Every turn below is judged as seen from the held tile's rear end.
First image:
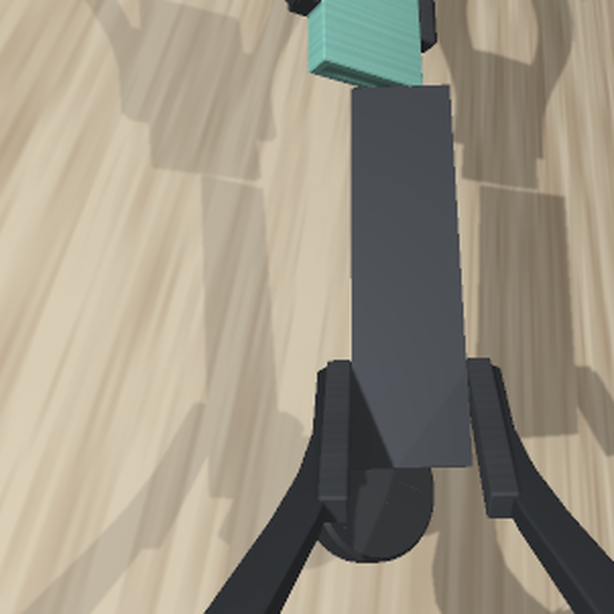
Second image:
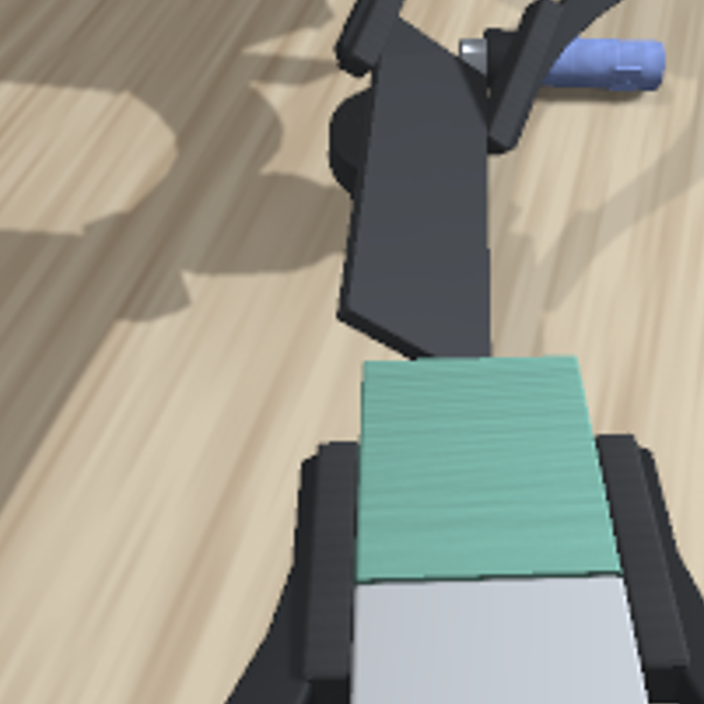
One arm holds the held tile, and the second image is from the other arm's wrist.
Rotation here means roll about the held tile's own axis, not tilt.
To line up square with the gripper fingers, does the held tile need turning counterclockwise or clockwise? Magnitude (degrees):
Clockwise, 2 degrees
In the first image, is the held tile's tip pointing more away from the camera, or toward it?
Away
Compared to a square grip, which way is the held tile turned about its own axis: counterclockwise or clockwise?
Counterclockwise
